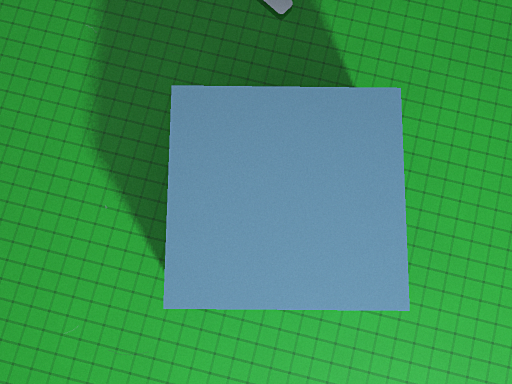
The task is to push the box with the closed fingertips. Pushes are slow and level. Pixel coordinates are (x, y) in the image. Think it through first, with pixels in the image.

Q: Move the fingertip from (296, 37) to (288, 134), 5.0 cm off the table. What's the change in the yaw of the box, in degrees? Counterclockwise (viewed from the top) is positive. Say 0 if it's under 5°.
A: Center of mass: (282, 203)
The line of the push goes through the center of mass.
That leaves almost no lever to turn it.
Answer: 0
